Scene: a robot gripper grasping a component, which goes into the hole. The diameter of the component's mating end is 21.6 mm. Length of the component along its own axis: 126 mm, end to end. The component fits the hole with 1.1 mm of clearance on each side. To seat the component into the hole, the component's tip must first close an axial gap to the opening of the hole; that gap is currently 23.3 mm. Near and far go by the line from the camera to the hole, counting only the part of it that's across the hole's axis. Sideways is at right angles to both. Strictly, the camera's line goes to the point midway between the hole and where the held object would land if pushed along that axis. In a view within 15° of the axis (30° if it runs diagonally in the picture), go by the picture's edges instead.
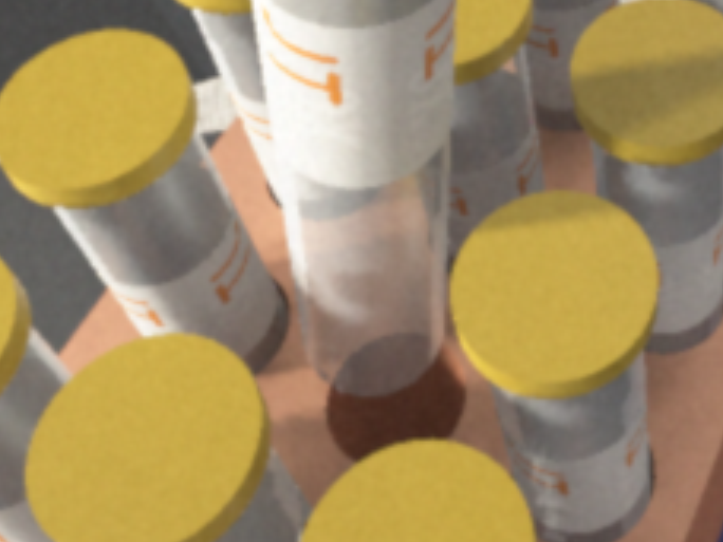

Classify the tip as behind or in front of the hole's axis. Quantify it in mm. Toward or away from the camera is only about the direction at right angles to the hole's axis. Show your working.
Tip at (374, 331), hole at (396, 398)
Gap along the axis ≈ 23.3 mm
Pushed straight in, it lands at (397, 389)
Its miss has a component of 7.5 px away from the viewer
Scale that way ≈ 5.45 px/mm
Offset = 7.5 / 5.45 = 1.4 mm
So: behind, 1.4 mm

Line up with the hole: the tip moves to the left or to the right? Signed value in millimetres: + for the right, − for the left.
-0.7

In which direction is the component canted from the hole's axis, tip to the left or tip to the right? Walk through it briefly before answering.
Tip at (374, 331)
50 mm back along its center line: (365, 165)
If it were straight, that would be at (309, 166)
The difference has a component of 53.1 px to the right
At about 8.07 px/mm, that's 53.1 / 8.07 = 6.6 mm
Its tail end leans asin(6.6 / 50) = 8° that way, so its tip points to the left
So: left
